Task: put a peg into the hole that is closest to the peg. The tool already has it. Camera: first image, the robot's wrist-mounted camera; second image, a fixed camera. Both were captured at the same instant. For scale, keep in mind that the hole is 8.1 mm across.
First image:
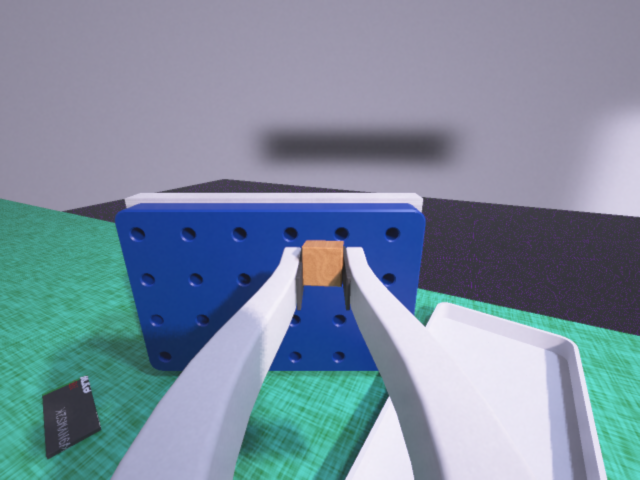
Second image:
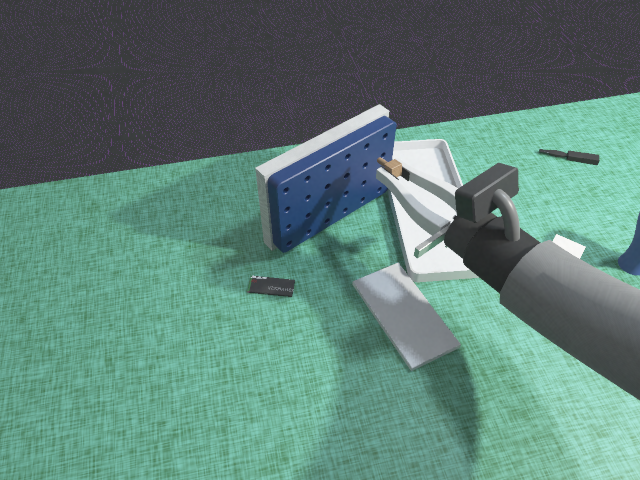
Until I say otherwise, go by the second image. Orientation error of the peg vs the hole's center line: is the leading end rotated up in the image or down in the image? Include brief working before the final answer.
Leading end at (378, 159)
30 mm back along its center line: (394, 170)
If it were straight, that would be at (395, 172)
The difference has a component of 1.2 px up in the image
At about 0.89 px/mm, that's 1.2 / 0.89 = 1.3 mm
Its back end leans asin(1.3 / 30) = 2° that way, so its leading end points down in the image
Final answer: down

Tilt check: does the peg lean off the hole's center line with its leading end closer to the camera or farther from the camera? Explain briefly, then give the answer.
If it were straight, the peg would be seen about 59° from end-on
It's seen about 48° from end-on
Its back end leans 59 - 48 = 11° closer to the camera, so its leading end points farther from the camera
Final answer: farther

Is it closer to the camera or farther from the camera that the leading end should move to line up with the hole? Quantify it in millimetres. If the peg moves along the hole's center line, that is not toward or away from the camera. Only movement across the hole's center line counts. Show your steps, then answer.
The second image: leading end at (378, 159), hole at (366, 146)
The first image: leading end at (328, 247), hole at (341, 234)
Let g be the gap along the axis, d the offset away from the second image's camera, and s the offset downward in the second image
s ≈ 4.0 mm
In the second image it looks 19.5 mm out along the axis: 0.84 g + 0.55 d = 19.5
In the first image it looks 5.3 mm out along the axis: 0.34 g + 0.81 d + 0.47 s = 5.3
Solving: g = 28.2 mm, d = -7.6 mm
Final answer: farther, 7.6 mm
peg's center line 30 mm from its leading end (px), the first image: (323, 263)
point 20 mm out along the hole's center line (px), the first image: (343, 247)
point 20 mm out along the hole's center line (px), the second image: (378, 155)
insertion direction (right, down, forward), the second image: [-0.63, -0.59, 0.51]
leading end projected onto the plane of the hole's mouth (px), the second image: (361, 147)
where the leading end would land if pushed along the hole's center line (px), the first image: (327, 229)

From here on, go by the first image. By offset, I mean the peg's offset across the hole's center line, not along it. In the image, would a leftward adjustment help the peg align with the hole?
No

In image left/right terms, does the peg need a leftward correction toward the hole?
No
